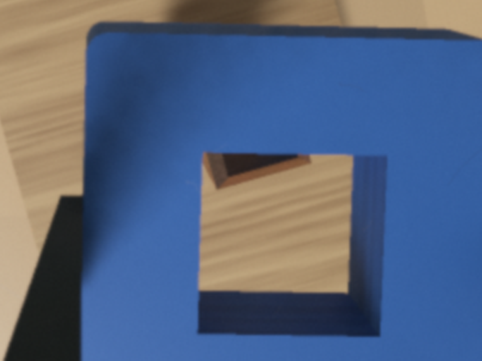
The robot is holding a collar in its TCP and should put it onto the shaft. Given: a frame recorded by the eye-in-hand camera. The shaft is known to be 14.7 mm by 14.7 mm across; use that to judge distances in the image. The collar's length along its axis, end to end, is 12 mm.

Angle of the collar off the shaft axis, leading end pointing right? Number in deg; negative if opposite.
0

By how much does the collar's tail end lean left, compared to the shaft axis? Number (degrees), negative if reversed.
0

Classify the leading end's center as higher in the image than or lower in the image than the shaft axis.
lower

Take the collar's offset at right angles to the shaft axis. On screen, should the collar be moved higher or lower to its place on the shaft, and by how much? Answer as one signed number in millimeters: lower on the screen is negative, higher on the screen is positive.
+7.0 mm

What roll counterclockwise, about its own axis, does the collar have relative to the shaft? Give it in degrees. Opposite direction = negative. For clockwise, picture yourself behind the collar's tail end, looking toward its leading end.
-17

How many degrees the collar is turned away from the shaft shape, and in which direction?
17° clockwise

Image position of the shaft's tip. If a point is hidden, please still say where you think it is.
[253, 133]

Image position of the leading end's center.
[268, 210]

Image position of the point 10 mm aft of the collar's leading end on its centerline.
[287, 237]

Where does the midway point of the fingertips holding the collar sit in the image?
[277, 224]

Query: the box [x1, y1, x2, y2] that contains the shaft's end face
[209, 88, 298, 177]

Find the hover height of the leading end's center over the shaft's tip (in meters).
0.0135 m

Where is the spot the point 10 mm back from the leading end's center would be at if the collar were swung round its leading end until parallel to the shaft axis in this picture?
[287, 237]

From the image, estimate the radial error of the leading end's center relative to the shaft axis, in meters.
0.0071 m

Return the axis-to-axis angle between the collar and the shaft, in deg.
0°
